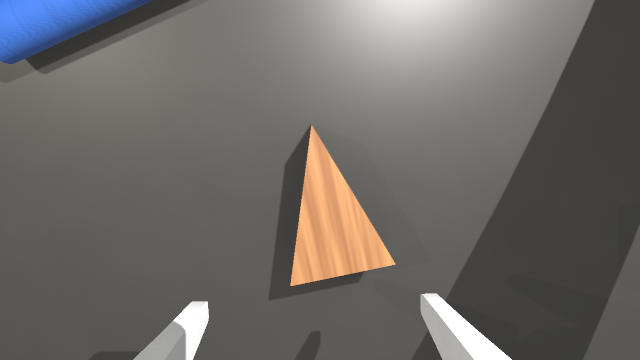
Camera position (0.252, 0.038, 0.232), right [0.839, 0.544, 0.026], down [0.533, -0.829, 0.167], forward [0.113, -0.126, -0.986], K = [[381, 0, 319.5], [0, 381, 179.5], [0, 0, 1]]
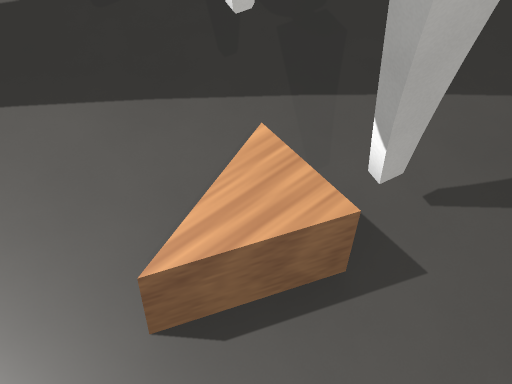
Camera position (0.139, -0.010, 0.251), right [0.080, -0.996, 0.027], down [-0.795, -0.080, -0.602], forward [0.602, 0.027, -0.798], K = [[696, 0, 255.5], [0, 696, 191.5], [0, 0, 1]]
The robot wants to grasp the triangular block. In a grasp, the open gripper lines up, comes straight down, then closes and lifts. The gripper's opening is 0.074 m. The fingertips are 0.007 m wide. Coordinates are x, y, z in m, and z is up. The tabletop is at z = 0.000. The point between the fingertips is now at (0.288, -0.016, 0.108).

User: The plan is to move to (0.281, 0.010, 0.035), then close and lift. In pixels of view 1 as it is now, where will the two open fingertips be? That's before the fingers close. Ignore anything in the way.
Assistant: (258, 193) and (398, 189)

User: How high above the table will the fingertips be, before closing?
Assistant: 0.035 m

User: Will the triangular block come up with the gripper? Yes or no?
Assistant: Yes

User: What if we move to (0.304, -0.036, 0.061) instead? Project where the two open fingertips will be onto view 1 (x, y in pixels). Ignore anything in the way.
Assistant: (241, 309) and (395, 303)

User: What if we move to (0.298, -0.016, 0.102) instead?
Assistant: (234, 314) and (436, 306)

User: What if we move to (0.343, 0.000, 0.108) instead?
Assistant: (364, 348) and (568, 340)

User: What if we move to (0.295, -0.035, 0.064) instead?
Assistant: (224, 300) and (381, 295)
